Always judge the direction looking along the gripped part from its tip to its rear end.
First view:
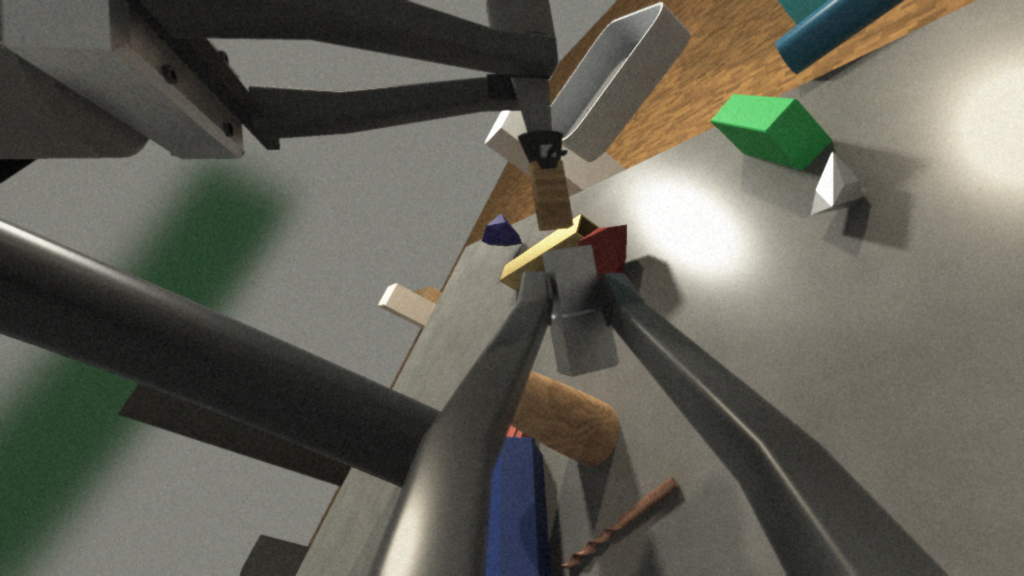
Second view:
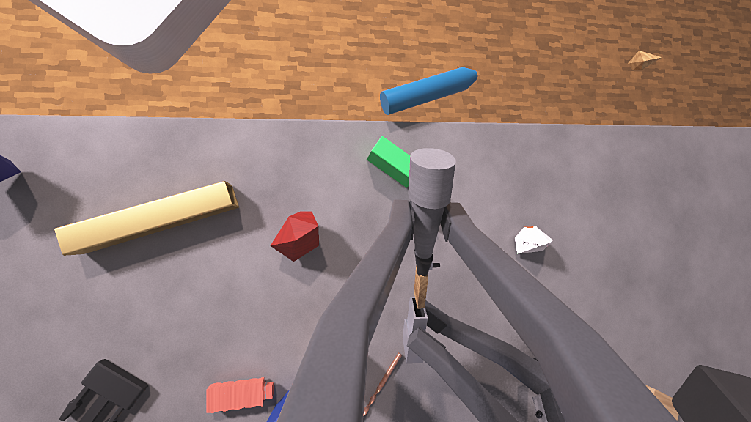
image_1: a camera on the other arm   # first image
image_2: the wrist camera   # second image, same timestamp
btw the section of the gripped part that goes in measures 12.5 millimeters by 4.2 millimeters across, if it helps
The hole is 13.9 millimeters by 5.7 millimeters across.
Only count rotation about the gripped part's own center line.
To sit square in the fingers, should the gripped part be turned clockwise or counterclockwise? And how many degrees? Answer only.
Counterclockwise, 6°
